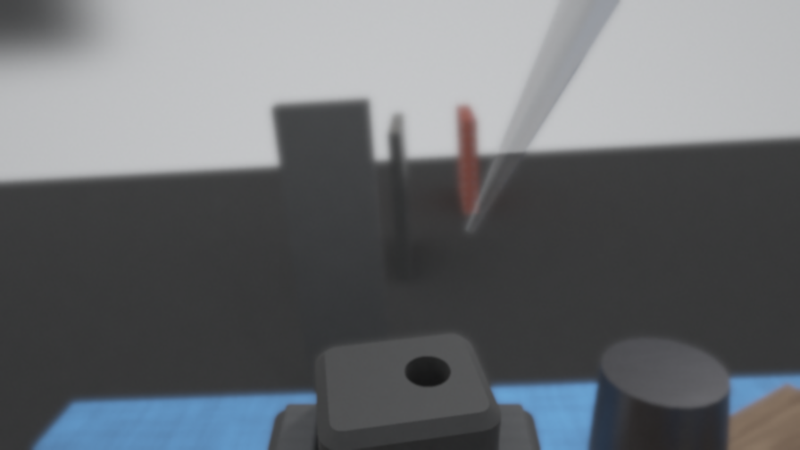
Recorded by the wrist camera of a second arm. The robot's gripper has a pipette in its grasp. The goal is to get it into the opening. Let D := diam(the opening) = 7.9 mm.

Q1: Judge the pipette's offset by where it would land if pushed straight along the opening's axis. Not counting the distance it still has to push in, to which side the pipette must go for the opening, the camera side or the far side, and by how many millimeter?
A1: To the far side, 2.5 mm.
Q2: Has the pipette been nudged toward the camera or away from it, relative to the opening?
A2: Toward it
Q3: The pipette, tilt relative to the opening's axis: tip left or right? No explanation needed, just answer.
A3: left
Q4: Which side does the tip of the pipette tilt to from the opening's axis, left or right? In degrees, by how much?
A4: 22 degrees left
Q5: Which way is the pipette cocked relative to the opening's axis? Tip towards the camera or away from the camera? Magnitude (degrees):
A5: 3 degrees away
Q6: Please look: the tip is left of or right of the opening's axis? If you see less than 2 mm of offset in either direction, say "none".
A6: right
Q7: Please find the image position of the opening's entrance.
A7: (427, 371)
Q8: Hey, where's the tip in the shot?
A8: (469, 231)
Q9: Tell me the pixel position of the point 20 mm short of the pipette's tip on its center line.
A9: (533, 107)
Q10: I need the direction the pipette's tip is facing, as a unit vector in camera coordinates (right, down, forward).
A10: [-0.36, 0.80, 0.48]
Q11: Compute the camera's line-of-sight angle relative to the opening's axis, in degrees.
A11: 50
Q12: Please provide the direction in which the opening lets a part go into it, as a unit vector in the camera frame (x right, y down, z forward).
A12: [0.02, 0.90, 0.43]
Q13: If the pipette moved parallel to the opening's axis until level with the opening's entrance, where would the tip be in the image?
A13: (463, 382)
